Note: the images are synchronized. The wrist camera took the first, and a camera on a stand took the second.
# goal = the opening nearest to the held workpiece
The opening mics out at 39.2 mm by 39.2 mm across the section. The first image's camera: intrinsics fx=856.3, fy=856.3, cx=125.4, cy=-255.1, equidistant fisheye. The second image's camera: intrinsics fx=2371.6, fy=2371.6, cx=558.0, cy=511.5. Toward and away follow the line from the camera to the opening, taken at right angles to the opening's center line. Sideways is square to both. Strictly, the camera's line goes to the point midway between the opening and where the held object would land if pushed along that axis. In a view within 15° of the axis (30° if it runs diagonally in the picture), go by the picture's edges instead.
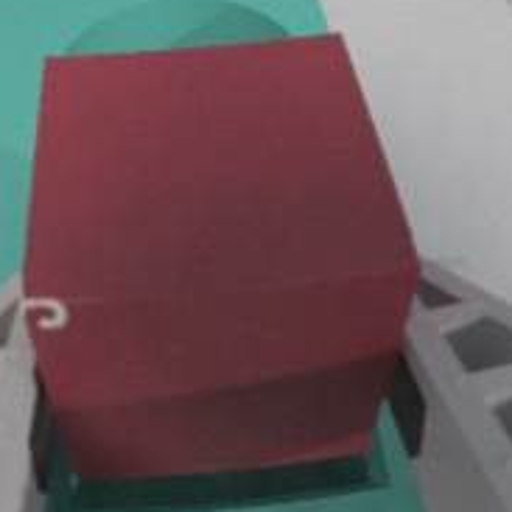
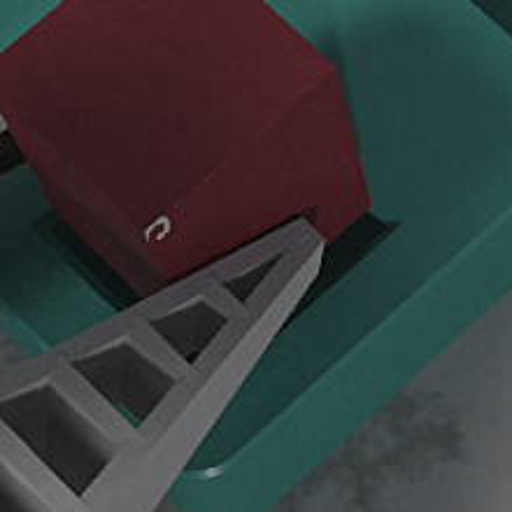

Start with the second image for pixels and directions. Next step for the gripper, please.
It's lined up and straight, so slide it straight in.

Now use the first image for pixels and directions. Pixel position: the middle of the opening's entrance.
(211, 378)

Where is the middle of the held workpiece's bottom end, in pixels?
(211, 358)

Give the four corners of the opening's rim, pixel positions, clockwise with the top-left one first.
(76, 282), (324, 261), (373, 476), (68, 504)

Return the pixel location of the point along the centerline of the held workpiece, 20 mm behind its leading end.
(210, 281)

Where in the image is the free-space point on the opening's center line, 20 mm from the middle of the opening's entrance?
(209, 307)

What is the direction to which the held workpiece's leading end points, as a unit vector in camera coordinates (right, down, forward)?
[0.08, 0.94, 0.32]

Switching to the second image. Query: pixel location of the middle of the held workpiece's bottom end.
(211, 207)

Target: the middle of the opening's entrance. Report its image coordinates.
(216, 223)

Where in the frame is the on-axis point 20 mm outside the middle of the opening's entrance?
(193, 166)

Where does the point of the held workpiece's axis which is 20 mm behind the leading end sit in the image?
(188, 148)

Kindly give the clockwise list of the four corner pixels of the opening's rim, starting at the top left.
(46, 225), (225, 71), (386, 221), (206, 382)

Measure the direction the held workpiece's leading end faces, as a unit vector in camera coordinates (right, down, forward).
[0.04, 0.33, 0.94]

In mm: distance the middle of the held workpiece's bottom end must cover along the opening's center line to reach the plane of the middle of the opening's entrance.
5.7 mm

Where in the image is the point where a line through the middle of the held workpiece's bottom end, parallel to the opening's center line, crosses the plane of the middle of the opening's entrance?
(217, 223)

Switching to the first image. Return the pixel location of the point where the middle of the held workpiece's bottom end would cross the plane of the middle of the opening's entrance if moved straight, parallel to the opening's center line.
(212, 376)
